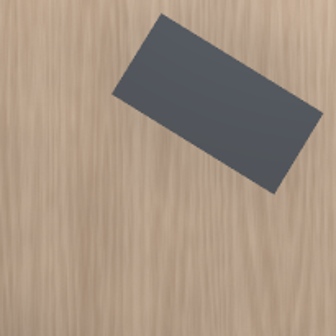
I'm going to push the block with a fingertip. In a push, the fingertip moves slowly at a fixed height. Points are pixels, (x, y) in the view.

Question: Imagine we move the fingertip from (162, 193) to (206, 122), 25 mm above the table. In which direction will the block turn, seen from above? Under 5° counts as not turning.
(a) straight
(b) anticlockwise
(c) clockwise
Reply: a
